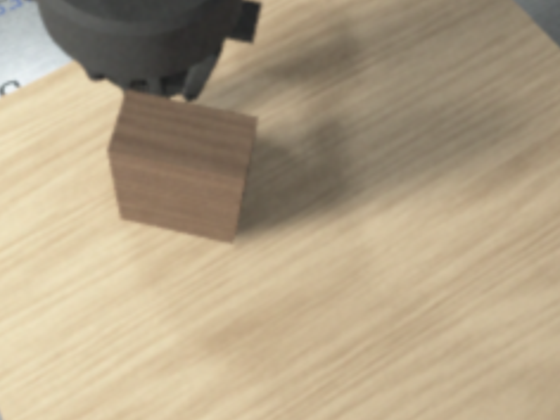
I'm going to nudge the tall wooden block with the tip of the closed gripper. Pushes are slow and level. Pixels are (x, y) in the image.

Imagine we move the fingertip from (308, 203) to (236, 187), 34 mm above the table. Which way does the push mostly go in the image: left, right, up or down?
left

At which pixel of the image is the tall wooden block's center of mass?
(183, 172)

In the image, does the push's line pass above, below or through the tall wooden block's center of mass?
Through it

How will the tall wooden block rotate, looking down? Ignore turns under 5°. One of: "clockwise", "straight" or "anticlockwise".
straight
